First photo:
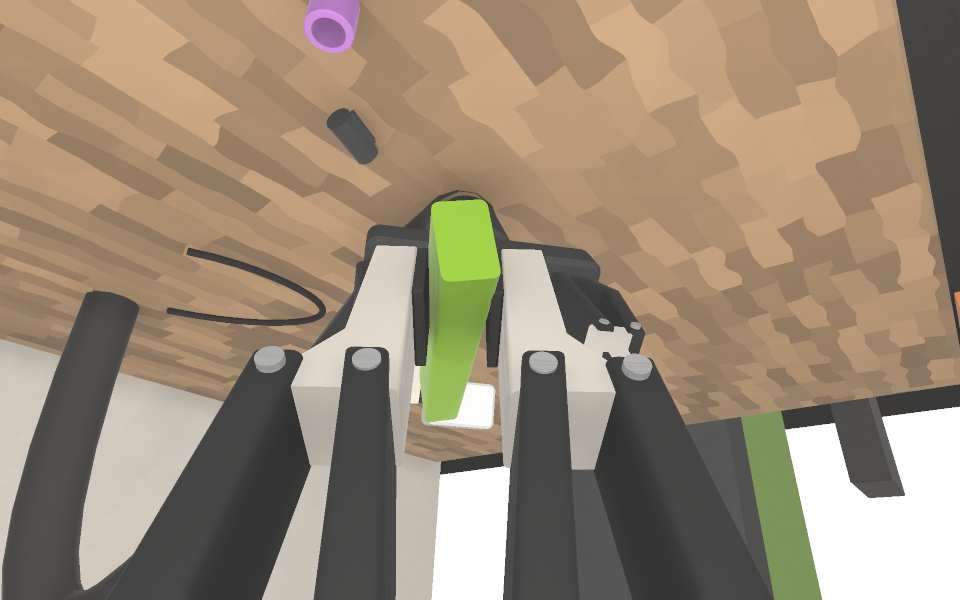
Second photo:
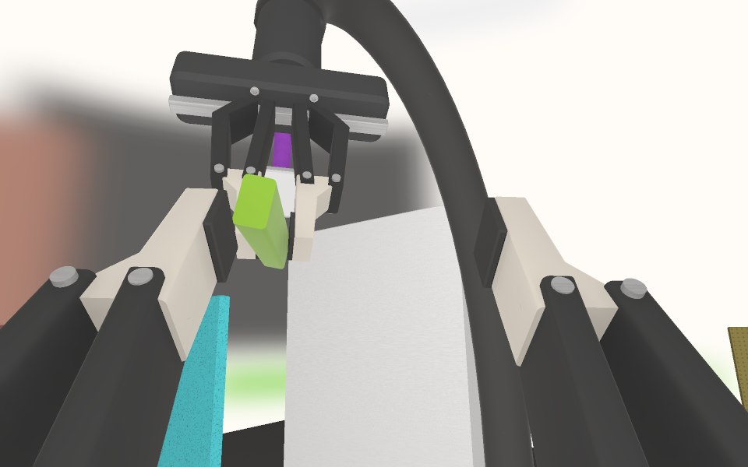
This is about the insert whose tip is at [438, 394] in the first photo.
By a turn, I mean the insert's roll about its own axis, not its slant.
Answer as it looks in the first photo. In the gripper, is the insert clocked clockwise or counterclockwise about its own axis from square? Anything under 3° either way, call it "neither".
Counterclockwise
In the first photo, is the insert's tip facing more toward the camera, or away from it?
Away
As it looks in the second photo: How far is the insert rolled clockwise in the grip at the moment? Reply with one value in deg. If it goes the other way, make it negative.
9.4
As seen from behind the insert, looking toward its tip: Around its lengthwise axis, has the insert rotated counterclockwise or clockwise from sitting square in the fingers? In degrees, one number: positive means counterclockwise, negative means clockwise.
9.4
